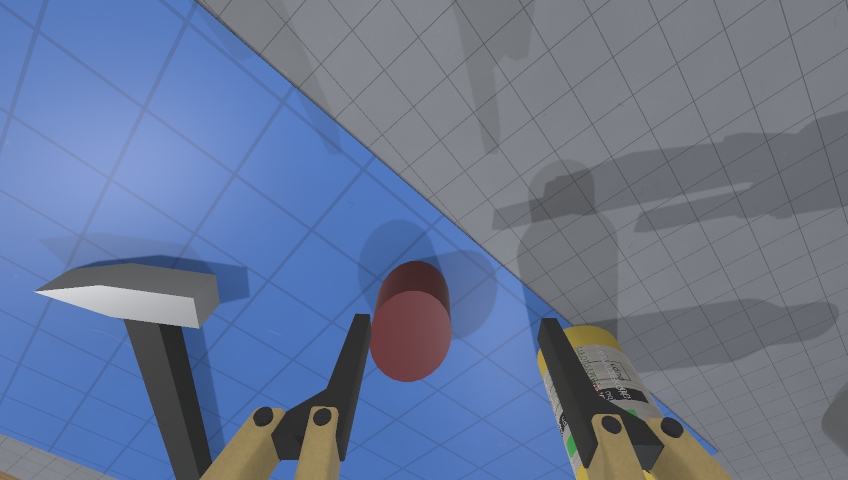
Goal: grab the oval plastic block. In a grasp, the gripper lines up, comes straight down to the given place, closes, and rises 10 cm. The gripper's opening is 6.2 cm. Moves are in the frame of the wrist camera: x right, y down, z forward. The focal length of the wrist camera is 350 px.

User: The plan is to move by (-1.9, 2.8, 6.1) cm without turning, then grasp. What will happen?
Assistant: It's held firmly, and lifts cleanly.

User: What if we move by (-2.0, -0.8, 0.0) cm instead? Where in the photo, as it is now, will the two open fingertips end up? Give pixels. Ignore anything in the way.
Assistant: (317, 304) and (485, 307)

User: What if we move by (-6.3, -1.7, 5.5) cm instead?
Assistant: (268, 267) and (385, 270)

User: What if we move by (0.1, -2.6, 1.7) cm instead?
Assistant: (379, 254) and (527, 257)
